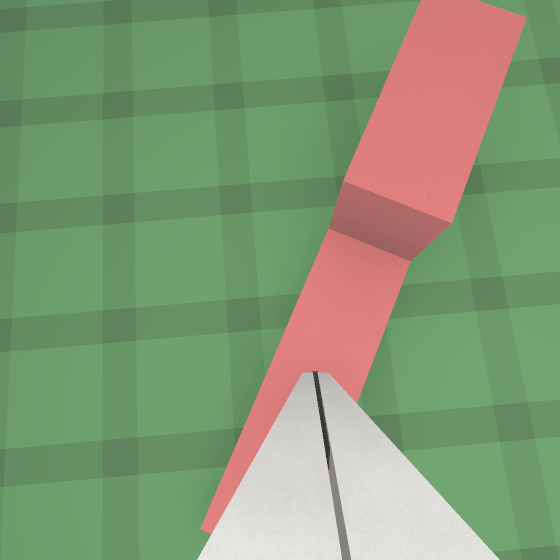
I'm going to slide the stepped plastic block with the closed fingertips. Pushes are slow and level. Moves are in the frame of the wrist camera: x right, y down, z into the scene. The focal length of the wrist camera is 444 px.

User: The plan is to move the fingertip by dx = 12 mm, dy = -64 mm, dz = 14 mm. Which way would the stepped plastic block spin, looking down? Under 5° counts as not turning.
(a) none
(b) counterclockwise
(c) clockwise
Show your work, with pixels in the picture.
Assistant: The push goes from [314, 379] to [346, 183].
In the picture, it goes mostly up.
The center of mass is at [390, 197]. Projected to the push's height, it's at [386, 204].
The push's line passes left of the center of mass.
Pushing up, left of the center of mass, turns it clockwise.
Answer: c

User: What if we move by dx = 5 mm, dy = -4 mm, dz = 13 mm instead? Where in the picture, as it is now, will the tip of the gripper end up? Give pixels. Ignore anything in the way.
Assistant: [325, 358]

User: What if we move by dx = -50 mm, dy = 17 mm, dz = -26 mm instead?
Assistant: [123, 471]
